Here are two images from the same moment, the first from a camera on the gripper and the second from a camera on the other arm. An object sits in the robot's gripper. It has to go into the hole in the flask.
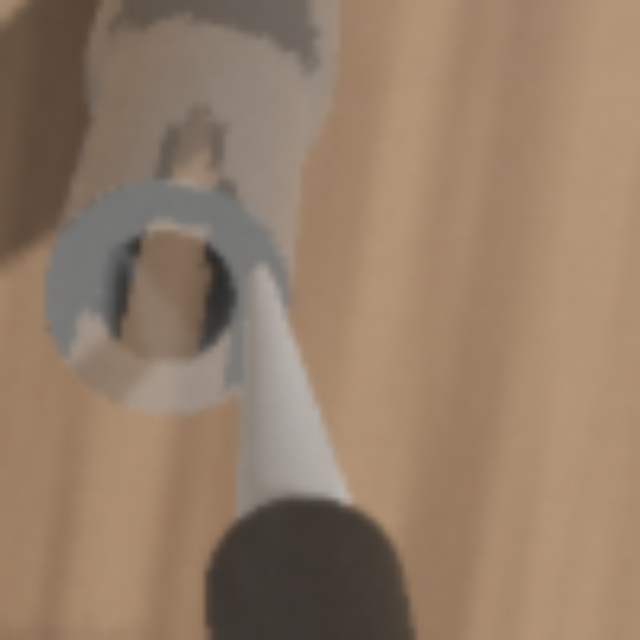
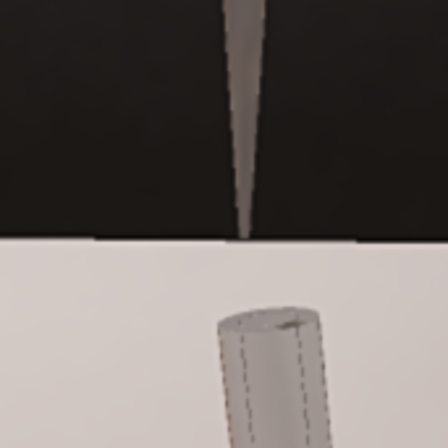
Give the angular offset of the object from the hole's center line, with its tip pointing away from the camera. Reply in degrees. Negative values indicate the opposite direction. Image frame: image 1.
-3.6
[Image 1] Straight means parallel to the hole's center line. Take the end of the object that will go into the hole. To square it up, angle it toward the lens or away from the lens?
Away from the lens
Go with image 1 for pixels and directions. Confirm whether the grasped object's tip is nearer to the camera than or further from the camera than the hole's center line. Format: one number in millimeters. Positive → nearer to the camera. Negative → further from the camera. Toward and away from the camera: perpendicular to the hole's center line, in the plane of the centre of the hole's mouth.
4.7
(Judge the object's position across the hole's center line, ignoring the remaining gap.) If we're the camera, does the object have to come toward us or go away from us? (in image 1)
away from us
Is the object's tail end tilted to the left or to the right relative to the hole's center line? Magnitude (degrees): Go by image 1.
right, 5.6°
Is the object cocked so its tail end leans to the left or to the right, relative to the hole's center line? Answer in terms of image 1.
right
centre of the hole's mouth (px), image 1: (166, 297)
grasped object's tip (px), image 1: (258, 275)
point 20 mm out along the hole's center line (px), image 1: (142, 422)
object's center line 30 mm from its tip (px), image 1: (296, 533)
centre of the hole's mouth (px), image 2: (268, 319)
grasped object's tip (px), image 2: (244, 238)
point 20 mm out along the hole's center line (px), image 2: (251, 159)
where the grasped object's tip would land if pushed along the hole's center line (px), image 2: (251, 310)
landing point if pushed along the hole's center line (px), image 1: (264, 223)
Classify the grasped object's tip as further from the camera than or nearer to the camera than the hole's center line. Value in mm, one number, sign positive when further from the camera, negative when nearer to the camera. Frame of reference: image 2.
6.2
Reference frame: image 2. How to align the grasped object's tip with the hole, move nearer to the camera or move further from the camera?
nearer
